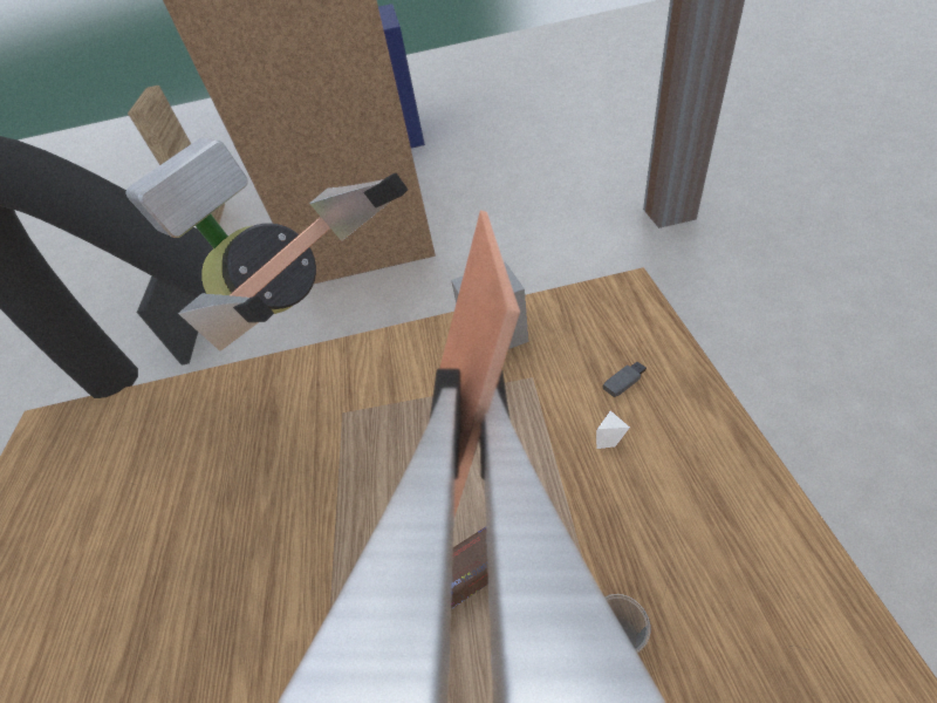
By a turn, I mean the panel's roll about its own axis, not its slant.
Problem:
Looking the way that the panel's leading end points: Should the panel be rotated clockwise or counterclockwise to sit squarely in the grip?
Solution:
Counterclockwise
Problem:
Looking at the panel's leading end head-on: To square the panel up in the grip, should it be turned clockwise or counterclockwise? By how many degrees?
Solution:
Clockwise, 14°
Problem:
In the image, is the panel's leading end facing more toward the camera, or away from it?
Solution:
Away
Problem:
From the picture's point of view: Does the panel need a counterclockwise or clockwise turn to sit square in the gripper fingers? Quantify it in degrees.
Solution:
Counterclockwise, 14°
